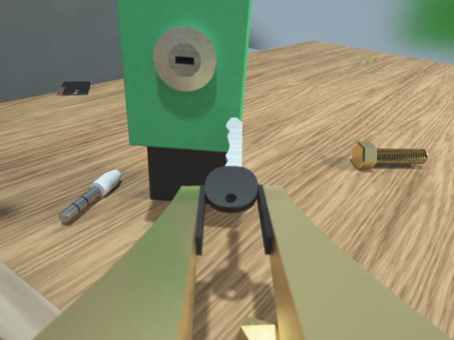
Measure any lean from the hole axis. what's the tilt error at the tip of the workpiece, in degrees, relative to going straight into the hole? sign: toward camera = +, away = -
+18°
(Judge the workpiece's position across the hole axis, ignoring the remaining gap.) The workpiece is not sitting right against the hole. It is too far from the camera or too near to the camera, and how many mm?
Too far from the camera, by 16.6 mm.
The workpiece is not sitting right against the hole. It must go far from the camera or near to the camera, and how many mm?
Near to the camera, by 16.6 mm.
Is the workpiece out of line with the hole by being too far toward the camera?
No
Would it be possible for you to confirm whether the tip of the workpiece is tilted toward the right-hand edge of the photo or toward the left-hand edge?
It is tilted toward the left-hand edge.
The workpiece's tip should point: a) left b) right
b
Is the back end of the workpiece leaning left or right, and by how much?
Right, 6°
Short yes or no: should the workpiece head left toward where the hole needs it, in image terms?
Yes
